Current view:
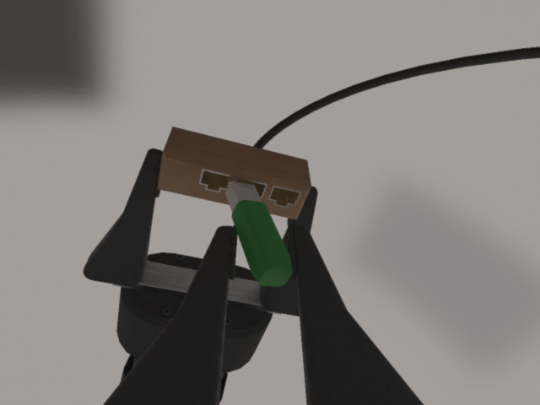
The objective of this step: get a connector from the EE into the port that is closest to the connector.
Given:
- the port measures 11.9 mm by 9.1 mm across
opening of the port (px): (250, 187)
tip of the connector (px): (239, 188)
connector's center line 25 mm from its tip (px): (255, 227)
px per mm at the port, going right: 2.3
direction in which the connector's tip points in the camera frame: [-0.30, -0.63, 0.72]
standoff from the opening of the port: 2 mm
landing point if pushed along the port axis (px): (239, 186)
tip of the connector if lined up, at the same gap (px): (250, 190)

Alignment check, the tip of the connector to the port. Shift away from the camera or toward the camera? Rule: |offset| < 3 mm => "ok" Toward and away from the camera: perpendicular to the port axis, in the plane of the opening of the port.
ok

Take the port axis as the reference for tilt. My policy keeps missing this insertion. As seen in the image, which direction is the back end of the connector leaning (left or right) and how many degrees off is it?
Right, 17 degrees

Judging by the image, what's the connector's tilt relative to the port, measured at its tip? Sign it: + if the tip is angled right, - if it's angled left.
-17°

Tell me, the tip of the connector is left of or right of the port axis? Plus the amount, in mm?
5 mm left

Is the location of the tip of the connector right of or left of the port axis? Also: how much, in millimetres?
5 mm left

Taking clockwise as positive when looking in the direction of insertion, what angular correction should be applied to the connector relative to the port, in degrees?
-7°

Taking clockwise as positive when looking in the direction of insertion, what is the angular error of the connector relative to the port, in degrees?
7°
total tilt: 17°
